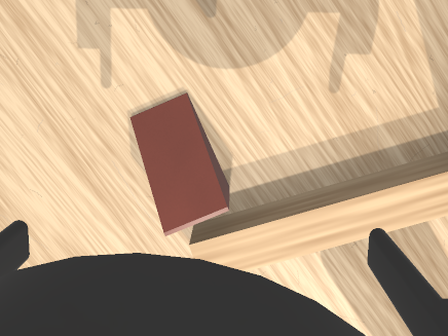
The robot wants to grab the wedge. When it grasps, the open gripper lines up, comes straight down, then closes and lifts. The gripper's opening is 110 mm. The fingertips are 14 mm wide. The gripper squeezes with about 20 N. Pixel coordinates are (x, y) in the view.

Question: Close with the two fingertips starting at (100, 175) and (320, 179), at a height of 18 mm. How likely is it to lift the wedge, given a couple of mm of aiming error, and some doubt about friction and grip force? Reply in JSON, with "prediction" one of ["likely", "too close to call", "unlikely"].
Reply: {"prediction": "too close to call"}
